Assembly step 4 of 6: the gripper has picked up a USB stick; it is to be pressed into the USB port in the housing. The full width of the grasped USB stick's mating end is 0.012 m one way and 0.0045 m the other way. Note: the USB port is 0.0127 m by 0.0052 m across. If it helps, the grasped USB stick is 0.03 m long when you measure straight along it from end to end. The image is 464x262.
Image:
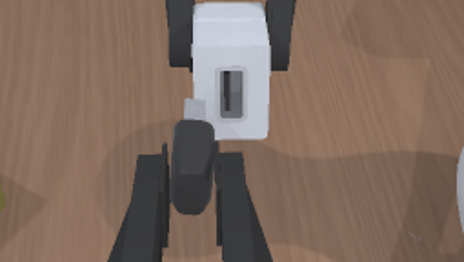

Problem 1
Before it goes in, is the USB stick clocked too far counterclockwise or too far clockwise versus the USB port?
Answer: clockwise
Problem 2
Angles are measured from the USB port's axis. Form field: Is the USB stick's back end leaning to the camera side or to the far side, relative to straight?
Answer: The back end leans 4° to the camera side.
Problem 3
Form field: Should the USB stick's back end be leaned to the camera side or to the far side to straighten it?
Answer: The back end should be leaned 4° to the far side.
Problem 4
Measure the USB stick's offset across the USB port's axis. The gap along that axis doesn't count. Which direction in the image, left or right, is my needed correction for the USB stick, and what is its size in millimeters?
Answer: Right, 9.1 mm
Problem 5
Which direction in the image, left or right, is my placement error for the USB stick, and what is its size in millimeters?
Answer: Left, 9.1 mm
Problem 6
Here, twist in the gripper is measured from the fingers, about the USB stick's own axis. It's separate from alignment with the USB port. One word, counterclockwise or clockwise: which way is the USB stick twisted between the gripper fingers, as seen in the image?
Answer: clockwise
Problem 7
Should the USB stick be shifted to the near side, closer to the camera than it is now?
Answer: Yes
